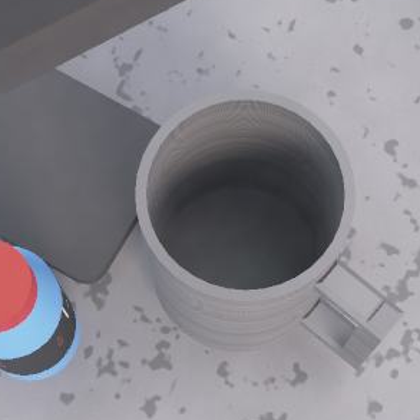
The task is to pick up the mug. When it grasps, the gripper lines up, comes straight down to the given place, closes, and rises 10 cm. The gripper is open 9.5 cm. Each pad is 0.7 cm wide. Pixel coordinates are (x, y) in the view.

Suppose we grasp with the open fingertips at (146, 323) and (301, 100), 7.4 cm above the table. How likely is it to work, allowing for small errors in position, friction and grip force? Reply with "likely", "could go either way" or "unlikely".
likely
